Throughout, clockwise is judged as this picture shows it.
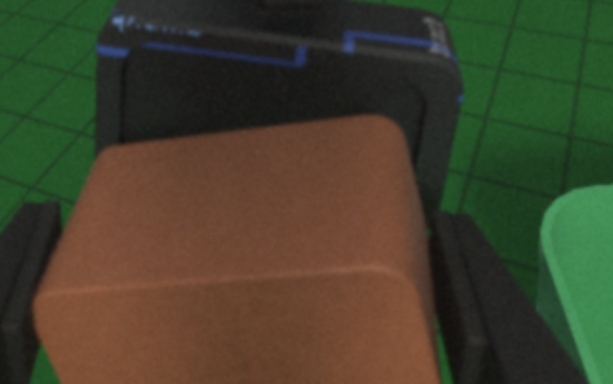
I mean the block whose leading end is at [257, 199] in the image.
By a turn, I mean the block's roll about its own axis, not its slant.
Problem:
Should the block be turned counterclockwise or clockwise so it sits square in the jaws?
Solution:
clockwise
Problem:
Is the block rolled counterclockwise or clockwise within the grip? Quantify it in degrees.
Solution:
counterclockwise, 15.8°
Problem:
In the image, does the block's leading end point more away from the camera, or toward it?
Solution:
away
